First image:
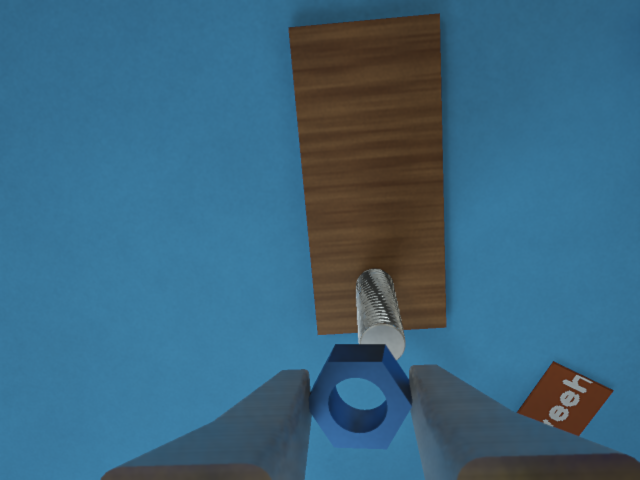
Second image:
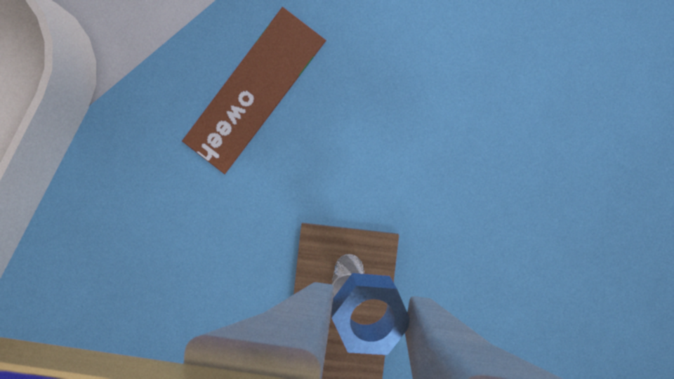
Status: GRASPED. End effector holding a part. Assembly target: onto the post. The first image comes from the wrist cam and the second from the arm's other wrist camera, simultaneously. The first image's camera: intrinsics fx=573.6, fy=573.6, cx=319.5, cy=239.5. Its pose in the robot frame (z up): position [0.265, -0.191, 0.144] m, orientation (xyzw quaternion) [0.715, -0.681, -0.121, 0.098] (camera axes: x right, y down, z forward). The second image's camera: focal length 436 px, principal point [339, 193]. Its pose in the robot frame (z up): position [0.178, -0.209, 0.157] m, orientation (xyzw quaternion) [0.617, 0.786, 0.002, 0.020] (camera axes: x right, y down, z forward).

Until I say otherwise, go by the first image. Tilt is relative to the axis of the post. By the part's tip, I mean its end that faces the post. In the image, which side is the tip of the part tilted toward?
Right

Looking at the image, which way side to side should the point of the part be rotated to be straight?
Left

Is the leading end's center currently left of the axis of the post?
yes

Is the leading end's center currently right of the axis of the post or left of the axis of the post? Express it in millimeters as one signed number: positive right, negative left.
-5

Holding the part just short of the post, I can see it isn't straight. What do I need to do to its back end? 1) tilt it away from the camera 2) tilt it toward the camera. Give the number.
1

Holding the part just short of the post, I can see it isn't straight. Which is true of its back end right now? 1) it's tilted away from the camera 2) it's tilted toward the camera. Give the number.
2
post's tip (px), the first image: [382, 345]
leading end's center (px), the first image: [362, 384]
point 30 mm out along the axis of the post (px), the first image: [394, 436]
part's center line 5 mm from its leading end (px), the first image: [359, 396]
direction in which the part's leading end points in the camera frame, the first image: [0.18, -0.19, 0.96]
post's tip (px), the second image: [348, 291]
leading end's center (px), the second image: [366, 305]
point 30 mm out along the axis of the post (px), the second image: [347, 328]
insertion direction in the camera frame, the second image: [0.03, -0.03, 1.00]
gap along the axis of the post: 13 mm
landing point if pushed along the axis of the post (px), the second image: [365, 291]
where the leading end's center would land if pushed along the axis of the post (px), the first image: [360, 349]
